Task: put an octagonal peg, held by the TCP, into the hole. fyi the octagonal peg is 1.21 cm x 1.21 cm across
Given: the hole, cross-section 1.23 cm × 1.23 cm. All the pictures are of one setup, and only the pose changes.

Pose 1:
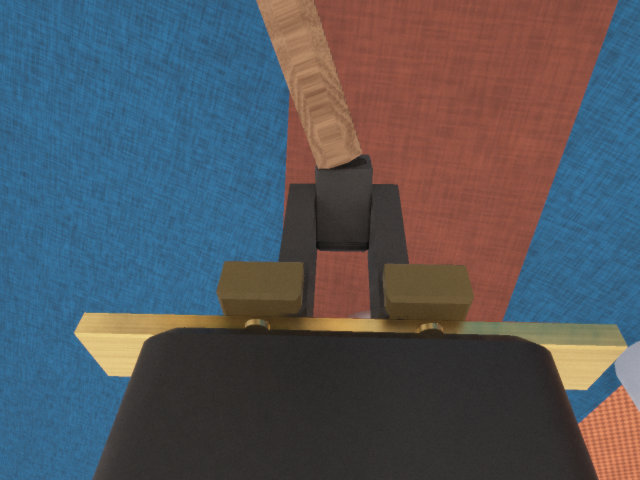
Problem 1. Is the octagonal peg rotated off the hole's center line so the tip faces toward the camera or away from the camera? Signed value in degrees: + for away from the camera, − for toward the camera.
-1
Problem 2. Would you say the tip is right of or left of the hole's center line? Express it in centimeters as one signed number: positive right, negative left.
-0.1

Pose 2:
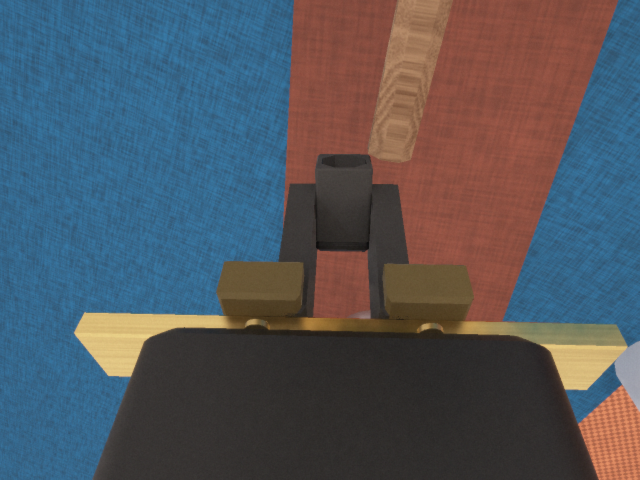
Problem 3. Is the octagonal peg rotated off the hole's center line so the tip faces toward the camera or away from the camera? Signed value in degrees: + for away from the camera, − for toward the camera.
6
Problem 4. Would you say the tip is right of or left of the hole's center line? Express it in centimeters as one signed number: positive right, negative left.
1.3

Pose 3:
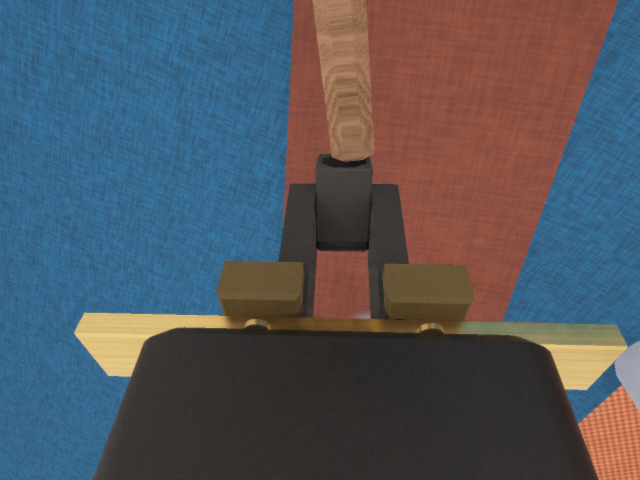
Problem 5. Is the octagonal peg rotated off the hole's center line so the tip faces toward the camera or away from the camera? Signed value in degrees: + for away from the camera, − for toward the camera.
11
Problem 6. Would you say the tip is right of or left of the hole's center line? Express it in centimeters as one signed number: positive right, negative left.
0.2

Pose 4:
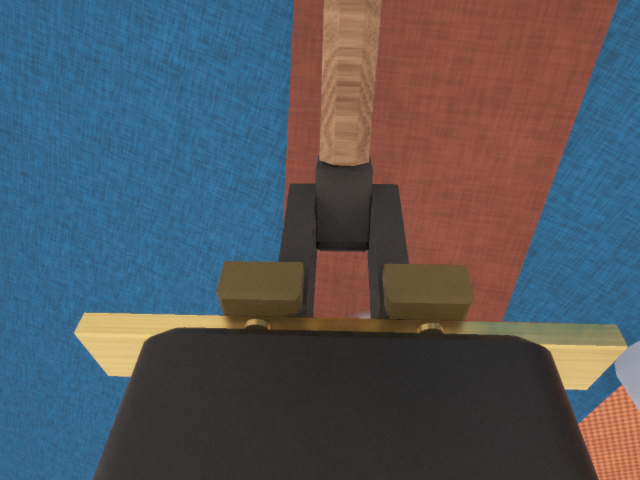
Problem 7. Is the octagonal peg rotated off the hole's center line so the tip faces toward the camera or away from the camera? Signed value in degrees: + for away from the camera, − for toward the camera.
0

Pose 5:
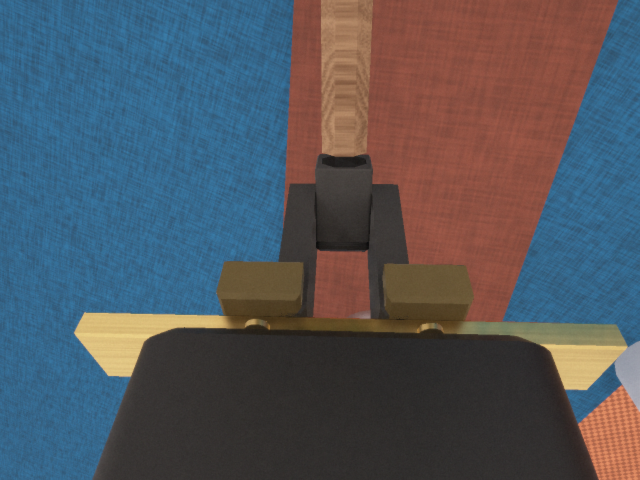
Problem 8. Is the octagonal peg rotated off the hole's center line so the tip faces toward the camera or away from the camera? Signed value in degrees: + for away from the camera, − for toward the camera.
0
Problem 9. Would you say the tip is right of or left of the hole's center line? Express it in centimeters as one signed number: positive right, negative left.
0.0

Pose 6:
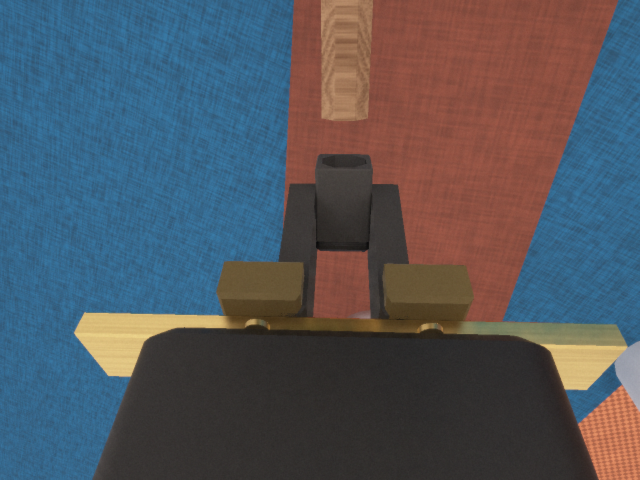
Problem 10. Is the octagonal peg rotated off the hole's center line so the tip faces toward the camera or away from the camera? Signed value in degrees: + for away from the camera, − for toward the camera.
0
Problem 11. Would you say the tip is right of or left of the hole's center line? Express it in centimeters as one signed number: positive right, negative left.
0.0

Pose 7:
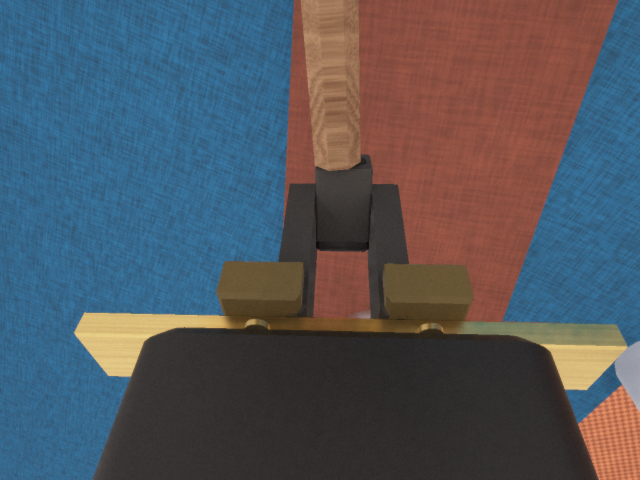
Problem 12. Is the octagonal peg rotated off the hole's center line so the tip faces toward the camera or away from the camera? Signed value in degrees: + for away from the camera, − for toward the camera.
11
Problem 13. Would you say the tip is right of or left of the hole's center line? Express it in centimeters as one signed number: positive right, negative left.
-0.2

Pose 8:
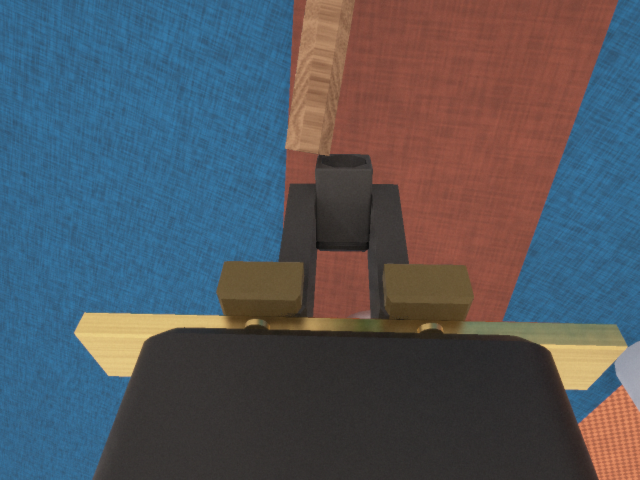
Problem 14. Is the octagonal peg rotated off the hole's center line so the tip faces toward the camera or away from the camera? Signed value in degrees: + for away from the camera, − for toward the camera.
-16
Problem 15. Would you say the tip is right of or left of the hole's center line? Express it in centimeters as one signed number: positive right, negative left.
-1.0
